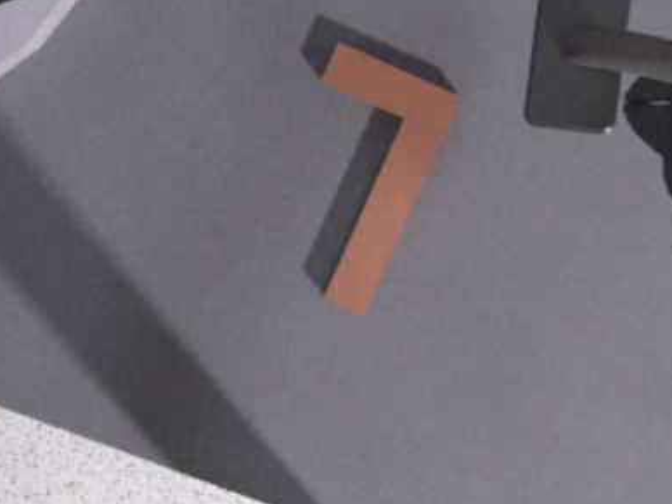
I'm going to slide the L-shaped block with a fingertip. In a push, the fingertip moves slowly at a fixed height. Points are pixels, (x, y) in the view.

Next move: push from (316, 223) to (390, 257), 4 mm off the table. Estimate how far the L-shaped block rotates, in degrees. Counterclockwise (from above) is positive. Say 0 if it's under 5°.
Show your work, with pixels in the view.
In the view, it goes mostly right.
The center of mass is at (386, 164).
The push's line passes below the center of mass.
Pushing right, below the center of mass, turns it counterclockwise.
Answer: 20
